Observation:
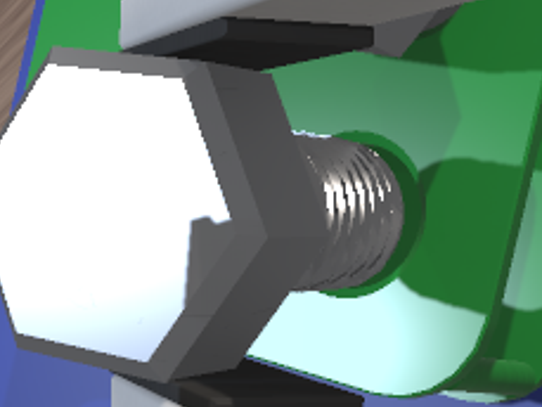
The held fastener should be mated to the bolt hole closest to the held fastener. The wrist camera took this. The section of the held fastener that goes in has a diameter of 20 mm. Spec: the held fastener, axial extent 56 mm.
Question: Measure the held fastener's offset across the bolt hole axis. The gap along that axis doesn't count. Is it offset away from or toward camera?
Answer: Toward
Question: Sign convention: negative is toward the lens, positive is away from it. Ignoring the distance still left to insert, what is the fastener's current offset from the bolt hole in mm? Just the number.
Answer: -6
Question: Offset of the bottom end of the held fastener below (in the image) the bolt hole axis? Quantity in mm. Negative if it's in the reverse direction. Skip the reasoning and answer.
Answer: 0
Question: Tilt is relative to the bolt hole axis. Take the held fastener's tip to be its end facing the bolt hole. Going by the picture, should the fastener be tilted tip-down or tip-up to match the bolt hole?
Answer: tip-down
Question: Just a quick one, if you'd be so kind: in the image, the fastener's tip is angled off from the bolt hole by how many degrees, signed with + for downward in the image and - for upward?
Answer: -6°
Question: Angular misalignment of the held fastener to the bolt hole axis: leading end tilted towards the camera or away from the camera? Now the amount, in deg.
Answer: Away, 7°
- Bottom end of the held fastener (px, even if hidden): (336, 212)
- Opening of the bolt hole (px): (349, 214)
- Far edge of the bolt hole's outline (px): (289, 198)
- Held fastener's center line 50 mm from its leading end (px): (128, 210)
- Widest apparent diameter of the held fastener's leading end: 139 px
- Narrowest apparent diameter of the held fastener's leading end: 126 px
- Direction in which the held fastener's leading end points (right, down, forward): [0.52, 0.00, 0.85]
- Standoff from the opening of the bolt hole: 14 mm
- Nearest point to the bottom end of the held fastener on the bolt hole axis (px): (297, 200)
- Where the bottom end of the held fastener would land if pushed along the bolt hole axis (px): (387, 225)
